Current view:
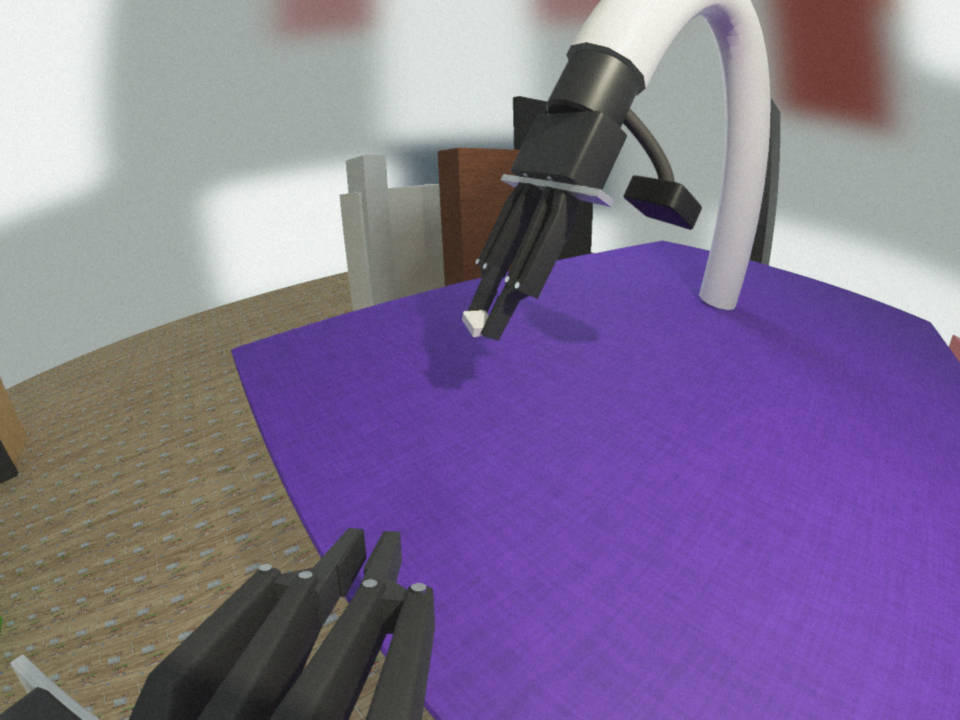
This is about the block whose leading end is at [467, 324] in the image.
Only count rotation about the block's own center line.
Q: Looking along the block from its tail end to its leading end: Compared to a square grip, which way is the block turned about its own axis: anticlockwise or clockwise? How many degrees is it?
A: 11° anticlockwise

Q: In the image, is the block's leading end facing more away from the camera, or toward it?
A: Toward

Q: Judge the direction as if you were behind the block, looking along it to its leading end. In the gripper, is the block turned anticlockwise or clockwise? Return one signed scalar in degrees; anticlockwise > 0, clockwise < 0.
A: 11
